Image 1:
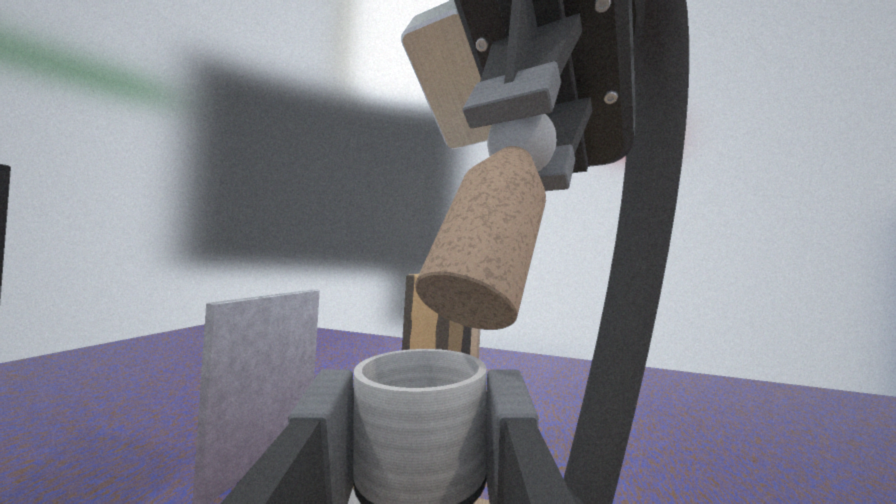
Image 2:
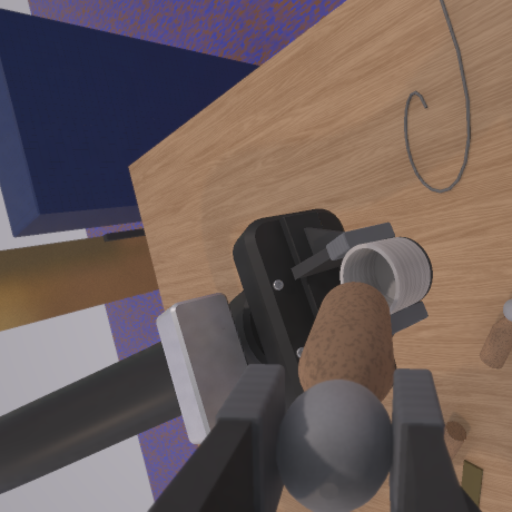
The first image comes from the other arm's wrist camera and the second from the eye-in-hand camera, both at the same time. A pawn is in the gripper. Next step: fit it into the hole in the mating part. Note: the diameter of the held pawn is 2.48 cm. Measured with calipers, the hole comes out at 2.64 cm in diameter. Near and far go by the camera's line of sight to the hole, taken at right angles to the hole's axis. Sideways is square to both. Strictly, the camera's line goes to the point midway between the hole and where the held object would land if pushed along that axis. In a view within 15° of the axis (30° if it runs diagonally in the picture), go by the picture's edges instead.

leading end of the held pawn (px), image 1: [463, 304]
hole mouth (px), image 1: [421, 366]
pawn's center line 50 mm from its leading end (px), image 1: [512, 166]
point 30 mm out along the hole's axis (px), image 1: [421, 235]
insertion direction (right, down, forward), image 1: [0.00, 1.00, -0.02]
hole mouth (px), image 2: [367, 281]
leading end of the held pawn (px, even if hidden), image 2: [354, 315]
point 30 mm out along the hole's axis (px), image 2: [309, 300]
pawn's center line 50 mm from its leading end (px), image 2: [342, 402]
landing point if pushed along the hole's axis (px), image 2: [378, 305]
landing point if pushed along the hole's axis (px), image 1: [463, 365]
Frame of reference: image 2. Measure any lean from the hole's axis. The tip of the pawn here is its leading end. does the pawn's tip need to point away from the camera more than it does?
no
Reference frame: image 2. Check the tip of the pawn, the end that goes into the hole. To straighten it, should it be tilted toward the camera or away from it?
Toward the camera
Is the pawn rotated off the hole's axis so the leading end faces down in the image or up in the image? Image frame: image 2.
up
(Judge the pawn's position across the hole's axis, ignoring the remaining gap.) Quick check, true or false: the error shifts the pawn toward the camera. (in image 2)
True
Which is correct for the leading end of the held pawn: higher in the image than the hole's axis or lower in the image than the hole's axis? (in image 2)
lower
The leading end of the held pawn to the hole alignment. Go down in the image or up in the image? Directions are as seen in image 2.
up
